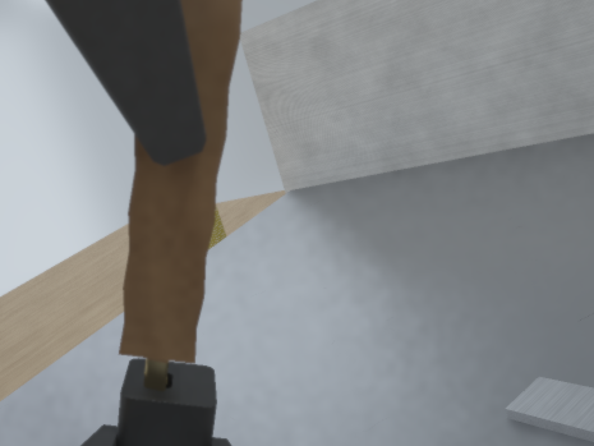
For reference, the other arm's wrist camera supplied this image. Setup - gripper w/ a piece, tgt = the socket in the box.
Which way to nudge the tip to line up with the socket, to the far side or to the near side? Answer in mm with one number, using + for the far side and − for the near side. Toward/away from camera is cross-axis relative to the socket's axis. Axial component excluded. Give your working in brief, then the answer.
Tip at (155, 380), socket at (159, 379)
Gap along the axis ≈ 0.8 mm
Pushed straight in, it lands at (155, 384)
Its miss has a component of 5.6 px to the near side
Scale that way ≈ 2.31 px/mm
Offset = 5.6 / 2.31 = 2.4 mm
Answer: 2.4
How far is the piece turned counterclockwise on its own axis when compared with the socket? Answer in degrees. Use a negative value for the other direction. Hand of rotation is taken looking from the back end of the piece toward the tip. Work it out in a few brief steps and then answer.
Across its tip, its midline runs from (144, 379) to (166, 382)
Matched to the socket, that would run from (144, 379) to (166, 382)
So it's rolled about 0°
Answer: 0
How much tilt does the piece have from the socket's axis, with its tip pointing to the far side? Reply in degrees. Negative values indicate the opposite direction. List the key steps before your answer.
If it were straight, the piece would be seen about 66° from end-on
It's seen about 53° from end-on
Its back end leans 66 - 53 = 13° to the near side, so its tip points to the far side
Answer: 13
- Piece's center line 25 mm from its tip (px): (168, 254)
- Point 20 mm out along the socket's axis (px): (170, 274)
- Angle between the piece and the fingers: 27°
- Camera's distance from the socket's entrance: 11.0 cm
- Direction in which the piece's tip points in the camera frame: [-0.08, 0.89, 0.44]
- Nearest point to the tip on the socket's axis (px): (160, 375)
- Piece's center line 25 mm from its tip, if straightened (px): (169, 244)
